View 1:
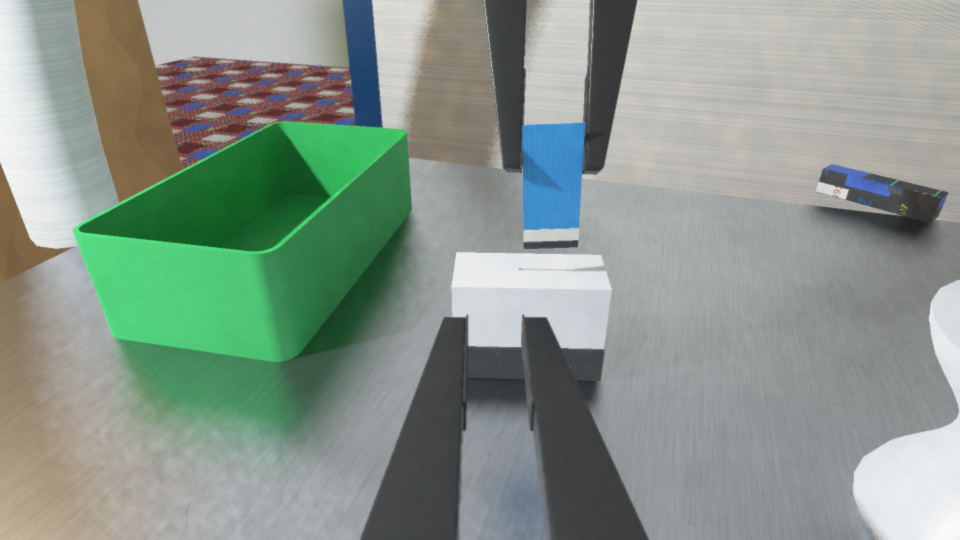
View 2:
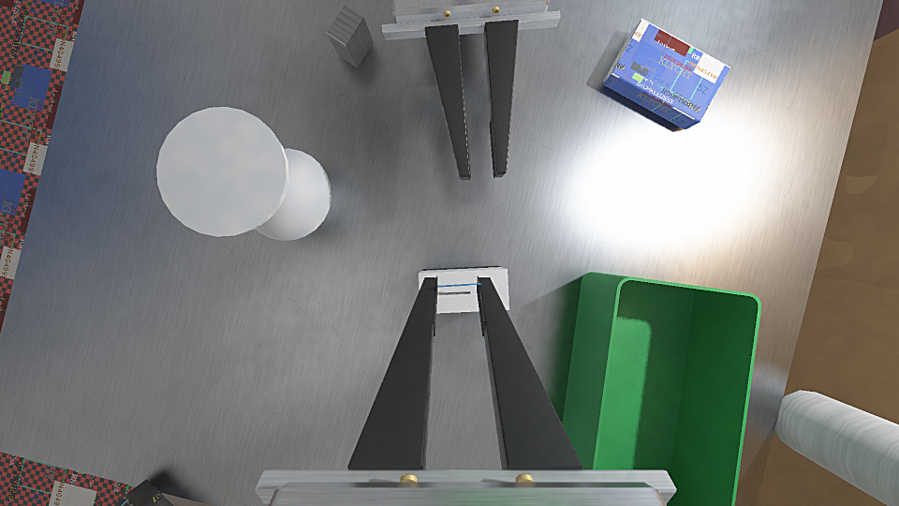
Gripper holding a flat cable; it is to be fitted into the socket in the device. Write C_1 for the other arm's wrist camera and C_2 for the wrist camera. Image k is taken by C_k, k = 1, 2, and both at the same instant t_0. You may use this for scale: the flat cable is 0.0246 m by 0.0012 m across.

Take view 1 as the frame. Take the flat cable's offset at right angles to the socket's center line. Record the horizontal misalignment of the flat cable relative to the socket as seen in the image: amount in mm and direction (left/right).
1.5 mm right

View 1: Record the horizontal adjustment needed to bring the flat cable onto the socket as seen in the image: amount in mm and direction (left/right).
1.5 mm left

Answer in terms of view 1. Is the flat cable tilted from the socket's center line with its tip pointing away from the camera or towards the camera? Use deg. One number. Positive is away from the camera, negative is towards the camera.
7

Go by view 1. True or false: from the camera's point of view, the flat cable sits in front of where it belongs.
True

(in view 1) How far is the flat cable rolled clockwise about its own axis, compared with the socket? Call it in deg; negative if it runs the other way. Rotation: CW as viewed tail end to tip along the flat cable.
-1

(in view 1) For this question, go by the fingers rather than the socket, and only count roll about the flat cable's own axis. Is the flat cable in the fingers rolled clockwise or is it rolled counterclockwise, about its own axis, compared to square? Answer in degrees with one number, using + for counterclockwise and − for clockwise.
3

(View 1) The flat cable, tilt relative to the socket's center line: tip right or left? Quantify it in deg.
2° right
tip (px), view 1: (550, 247)
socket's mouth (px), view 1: (545, 269)
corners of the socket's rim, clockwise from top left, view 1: (519, 267), (572, 268), (572, 270), (519, 269)
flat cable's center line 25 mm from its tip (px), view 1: (551, 199)
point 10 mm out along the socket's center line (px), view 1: (547, 250)
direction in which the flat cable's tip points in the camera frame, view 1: [0.05, 0.81, 0.59]
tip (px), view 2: (453, 285)
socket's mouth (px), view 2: (454, 293)
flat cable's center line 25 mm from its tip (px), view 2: (455, 285)
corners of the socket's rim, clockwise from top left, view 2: (438, 293), (469, 291), (470, 294), (439, 295)
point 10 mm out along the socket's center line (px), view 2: (454, 295)
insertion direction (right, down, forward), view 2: [0.00, 0.00, 1.00]
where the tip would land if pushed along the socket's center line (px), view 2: (453, 283)
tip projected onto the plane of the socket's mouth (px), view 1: (548, 277)

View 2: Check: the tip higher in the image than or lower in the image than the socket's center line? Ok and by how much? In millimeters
8.2 mm higher
